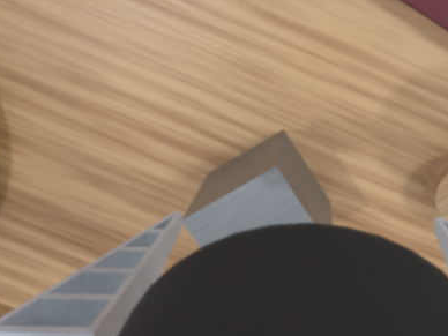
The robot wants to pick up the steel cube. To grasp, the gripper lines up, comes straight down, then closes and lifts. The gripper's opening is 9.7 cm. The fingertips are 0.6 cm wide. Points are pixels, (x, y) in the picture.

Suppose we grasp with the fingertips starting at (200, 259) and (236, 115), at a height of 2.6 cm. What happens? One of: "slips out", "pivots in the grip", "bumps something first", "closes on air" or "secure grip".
slips out
